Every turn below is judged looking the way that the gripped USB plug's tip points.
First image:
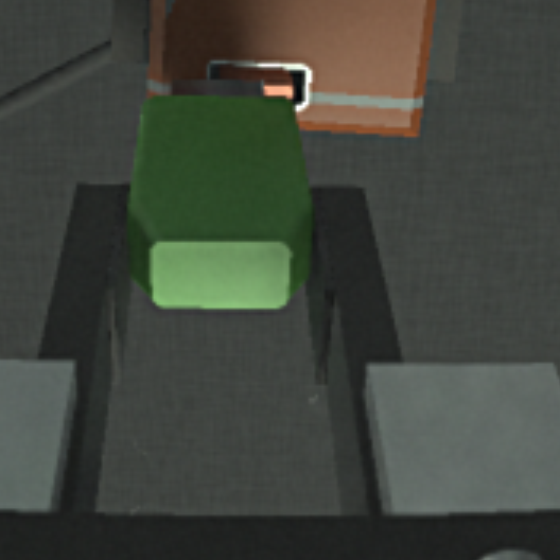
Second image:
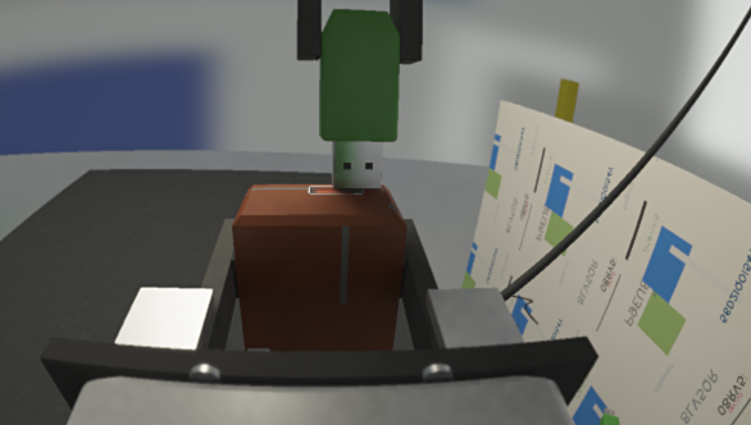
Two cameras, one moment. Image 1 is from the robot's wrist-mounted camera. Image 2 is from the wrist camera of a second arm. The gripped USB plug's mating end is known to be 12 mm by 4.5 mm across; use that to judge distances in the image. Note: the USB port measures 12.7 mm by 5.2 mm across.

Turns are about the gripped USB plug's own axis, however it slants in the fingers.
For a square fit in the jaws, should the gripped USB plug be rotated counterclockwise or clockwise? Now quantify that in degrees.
0 degrees
